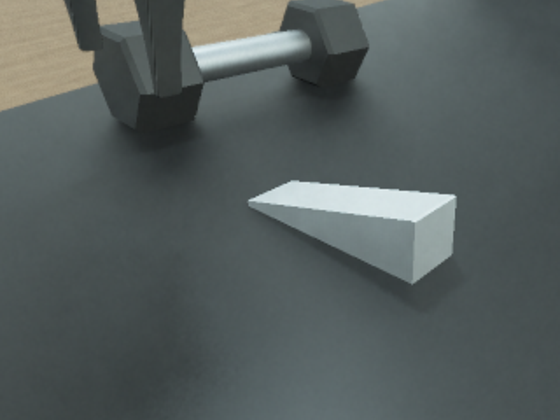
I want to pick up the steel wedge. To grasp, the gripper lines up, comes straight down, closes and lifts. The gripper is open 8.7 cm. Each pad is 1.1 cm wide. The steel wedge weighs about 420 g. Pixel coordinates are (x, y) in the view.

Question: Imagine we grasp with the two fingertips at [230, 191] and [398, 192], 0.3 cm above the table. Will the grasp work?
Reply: No
